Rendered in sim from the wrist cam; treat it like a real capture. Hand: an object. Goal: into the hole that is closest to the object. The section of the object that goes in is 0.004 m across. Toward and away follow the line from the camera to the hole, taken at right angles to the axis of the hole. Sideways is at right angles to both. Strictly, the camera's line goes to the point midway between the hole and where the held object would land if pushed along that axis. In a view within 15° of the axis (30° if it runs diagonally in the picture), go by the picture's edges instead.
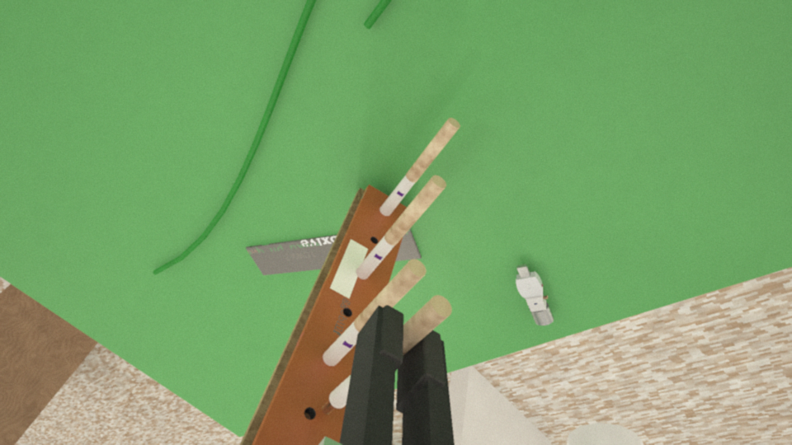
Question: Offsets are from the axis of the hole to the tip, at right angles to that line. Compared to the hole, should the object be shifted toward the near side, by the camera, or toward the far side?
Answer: Toward the near side, 4.9 mm.

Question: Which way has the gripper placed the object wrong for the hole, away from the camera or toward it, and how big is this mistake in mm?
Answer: Away from the camera, 4.9 mm.

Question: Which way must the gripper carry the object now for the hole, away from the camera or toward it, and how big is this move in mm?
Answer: Toward the camera, 4.9 mm.
